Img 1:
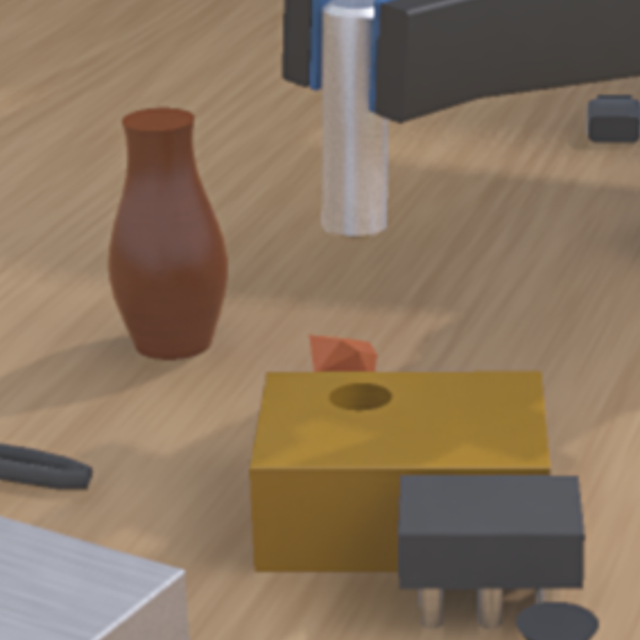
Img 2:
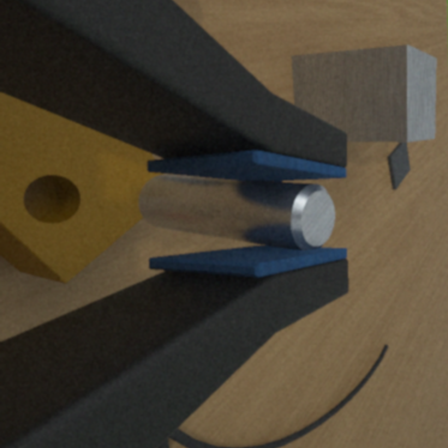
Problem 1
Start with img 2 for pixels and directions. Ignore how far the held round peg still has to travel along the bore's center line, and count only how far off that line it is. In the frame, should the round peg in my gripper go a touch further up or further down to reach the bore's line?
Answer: down

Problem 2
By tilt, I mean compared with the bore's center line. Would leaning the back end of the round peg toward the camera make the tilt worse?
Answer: Yes

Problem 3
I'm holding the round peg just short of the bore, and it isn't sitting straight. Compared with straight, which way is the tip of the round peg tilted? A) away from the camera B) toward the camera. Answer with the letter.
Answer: A

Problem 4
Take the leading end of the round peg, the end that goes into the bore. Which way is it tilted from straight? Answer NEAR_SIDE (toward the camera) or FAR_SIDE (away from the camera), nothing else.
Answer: FAR_SIDE

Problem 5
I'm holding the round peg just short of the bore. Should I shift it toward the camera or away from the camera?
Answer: I should shift it toward the camera.

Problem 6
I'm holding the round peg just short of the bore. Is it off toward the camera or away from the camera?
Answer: It's off away from the camera.
